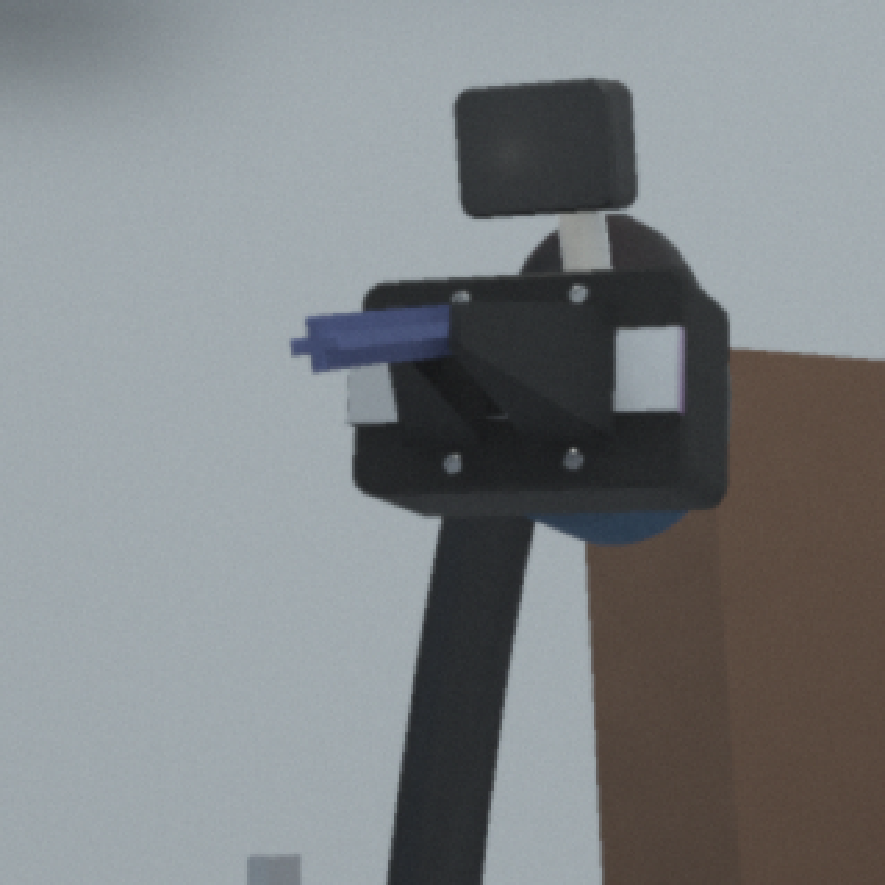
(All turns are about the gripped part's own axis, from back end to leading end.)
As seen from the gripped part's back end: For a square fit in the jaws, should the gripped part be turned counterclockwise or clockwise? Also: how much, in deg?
Counterclockwise, 5.2 deg
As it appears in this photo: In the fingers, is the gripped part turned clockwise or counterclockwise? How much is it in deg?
Counterclockwise, 5.2 deg
